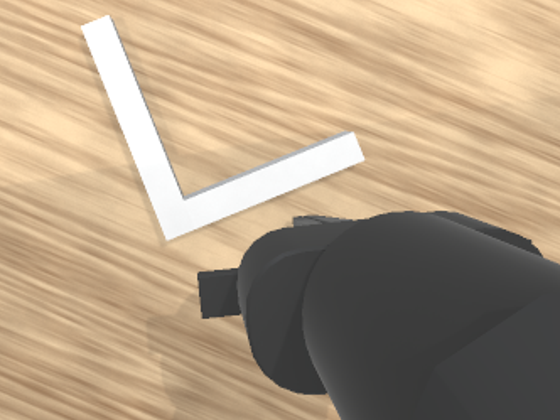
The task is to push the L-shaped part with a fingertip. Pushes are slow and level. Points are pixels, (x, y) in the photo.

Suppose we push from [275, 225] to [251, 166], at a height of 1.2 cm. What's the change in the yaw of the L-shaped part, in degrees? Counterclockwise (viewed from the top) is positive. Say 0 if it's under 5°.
8
